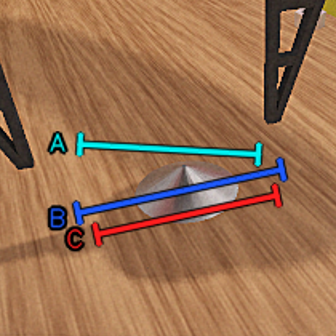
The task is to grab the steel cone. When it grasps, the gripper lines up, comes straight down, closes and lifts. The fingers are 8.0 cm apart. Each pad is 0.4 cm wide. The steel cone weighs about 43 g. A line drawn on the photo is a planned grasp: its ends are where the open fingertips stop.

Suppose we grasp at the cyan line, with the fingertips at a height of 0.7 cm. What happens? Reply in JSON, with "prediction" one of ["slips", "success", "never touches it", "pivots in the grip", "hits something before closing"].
{"prediction": "never touches it"}
